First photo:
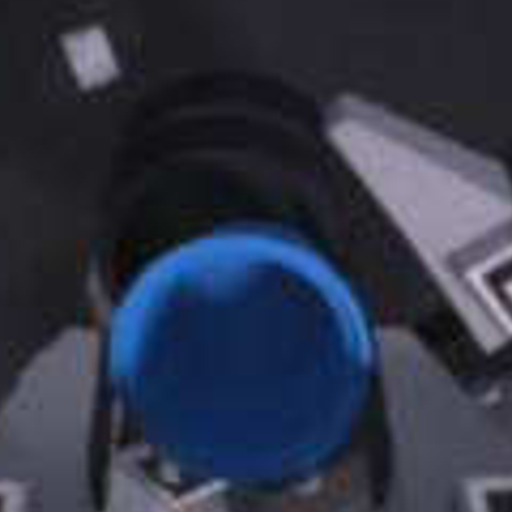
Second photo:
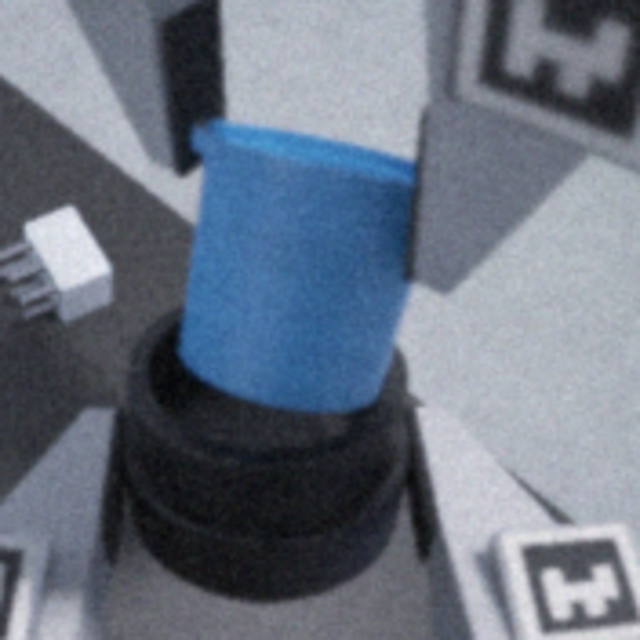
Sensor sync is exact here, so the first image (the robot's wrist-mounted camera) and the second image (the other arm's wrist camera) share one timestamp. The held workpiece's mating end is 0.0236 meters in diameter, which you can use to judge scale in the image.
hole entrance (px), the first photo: [221, 265]
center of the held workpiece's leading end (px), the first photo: [251, 306]
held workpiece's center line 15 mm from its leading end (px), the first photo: [244, 338]
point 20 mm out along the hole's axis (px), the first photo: [210, 355]
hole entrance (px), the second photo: [267, 364]
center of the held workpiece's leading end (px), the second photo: [280, 365]
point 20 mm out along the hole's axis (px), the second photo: [270, 225]
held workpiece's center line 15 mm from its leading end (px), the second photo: [308, 242]
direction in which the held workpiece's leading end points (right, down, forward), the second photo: [-0.19, 0.95, 0.26]
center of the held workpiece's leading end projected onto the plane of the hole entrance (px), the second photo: [279, 394]
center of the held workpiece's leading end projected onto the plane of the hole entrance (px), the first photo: [253, 288]

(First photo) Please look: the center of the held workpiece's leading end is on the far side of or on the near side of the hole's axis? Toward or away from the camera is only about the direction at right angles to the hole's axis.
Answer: far side

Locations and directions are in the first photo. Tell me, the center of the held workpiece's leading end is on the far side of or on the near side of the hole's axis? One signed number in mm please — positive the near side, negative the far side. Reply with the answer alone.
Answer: -3

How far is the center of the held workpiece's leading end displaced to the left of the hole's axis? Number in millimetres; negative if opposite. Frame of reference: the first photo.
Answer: -5

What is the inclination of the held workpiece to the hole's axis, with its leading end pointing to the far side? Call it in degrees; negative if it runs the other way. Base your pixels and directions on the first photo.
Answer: +21

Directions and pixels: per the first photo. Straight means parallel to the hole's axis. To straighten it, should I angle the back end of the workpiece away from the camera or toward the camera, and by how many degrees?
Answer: Away from the camera, 21 degrees
